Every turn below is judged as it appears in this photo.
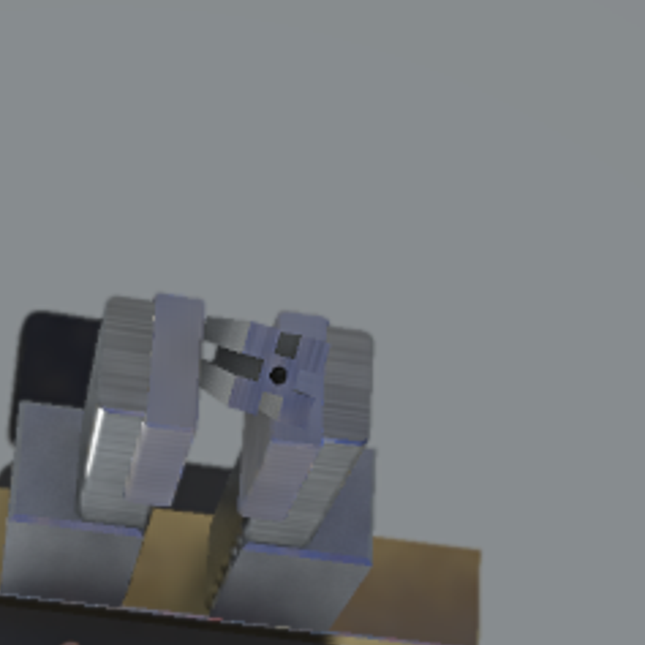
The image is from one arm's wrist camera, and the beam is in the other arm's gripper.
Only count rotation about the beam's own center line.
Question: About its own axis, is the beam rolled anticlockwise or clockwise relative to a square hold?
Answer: clockwise
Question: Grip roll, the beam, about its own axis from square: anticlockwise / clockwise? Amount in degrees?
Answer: clockwise, 7°
